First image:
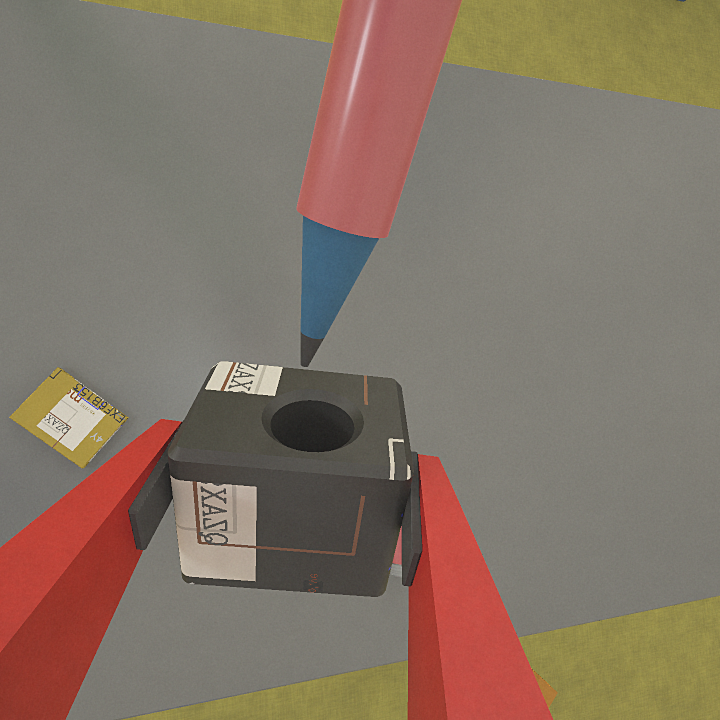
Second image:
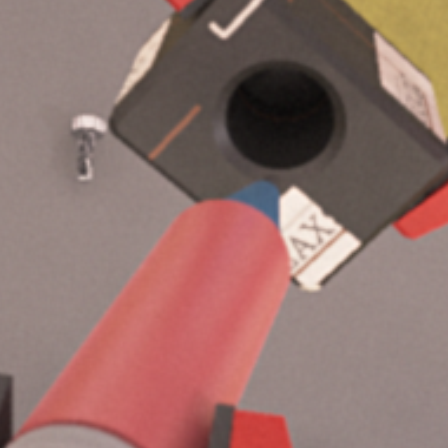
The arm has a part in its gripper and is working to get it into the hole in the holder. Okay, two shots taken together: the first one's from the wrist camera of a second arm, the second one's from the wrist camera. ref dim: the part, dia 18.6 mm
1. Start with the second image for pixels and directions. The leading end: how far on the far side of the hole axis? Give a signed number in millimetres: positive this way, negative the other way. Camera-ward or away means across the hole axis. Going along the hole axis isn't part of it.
5.4
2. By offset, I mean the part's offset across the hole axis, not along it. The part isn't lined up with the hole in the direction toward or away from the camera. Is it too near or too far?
Too far
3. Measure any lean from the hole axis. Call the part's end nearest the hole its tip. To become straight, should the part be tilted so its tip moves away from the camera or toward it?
It should be tilted so its tip moves toward the camera.
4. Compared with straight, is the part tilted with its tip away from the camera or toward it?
It's tilted with its tip away from the camera.
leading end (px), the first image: (304, 365)
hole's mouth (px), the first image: (313, 417)
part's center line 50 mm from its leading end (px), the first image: (367, 128)
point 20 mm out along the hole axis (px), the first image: (320, 341)
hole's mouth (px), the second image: (279, 123)
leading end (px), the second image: (273, 179)
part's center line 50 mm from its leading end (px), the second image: (194, 317)
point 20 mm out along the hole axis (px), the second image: (275, 171)
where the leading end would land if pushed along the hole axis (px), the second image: (276, 152)
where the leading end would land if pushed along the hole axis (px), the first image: (301, 405)
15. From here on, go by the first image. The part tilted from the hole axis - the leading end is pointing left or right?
left
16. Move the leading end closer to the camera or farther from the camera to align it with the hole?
closer
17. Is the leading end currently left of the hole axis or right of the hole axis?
left
